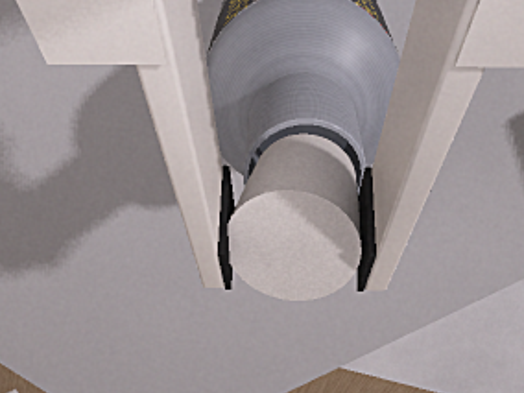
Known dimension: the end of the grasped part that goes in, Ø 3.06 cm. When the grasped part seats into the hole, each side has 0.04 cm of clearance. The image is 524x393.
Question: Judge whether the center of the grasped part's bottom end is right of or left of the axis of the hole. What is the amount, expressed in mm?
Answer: 0 mm
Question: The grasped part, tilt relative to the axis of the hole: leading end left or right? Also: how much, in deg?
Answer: Right, 7 degrees
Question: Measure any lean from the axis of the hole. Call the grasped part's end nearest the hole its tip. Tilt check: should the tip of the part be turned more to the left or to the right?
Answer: left
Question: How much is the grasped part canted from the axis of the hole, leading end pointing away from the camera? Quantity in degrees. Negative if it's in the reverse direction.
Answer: 0
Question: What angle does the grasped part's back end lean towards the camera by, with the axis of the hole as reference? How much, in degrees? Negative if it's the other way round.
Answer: 0
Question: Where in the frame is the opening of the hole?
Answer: (304, 177)
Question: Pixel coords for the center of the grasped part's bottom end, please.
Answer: (304, 180)
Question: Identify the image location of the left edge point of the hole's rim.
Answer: (248, 180)
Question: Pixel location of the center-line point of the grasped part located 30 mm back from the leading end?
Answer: (292, 246)
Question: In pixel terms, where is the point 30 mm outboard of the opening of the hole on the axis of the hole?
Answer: (307, 241)
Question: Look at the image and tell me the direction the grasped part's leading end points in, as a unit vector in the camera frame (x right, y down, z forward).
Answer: [0.14, -0.65, 0.74]
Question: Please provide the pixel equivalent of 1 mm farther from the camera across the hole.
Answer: 3.2
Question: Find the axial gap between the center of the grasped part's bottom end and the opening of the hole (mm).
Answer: 2 mm
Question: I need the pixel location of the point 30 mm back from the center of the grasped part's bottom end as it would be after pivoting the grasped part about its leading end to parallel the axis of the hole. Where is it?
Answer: (307, 245)
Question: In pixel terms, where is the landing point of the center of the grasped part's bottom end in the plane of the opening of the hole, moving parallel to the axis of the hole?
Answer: (304, 177)
